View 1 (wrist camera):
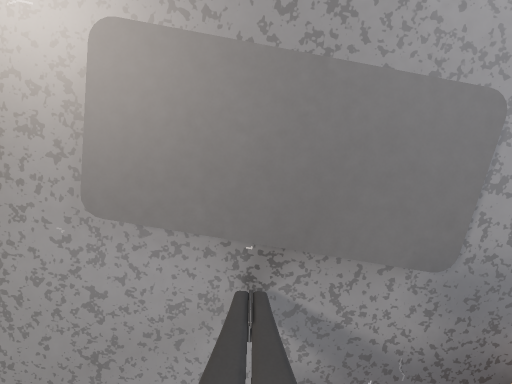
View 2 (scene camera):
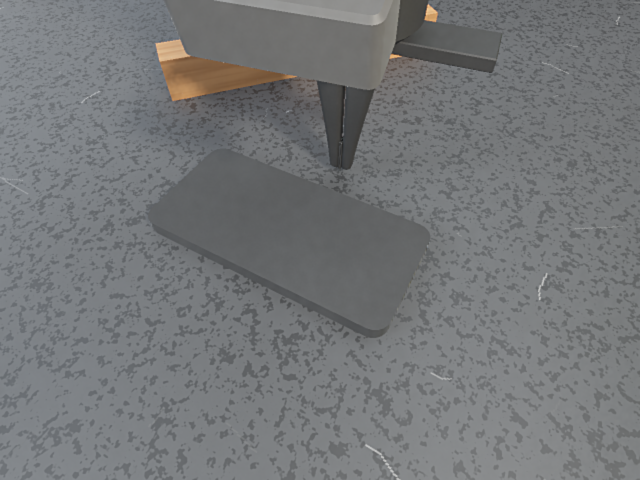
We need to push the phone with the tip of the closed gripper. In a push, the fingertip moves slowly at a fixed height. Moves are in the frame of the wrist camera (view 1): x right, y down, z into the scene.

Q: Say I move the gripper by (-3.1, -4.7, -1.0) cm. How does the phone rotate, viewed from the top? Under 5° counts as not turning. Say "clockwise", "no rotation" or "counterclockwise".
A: clockwise
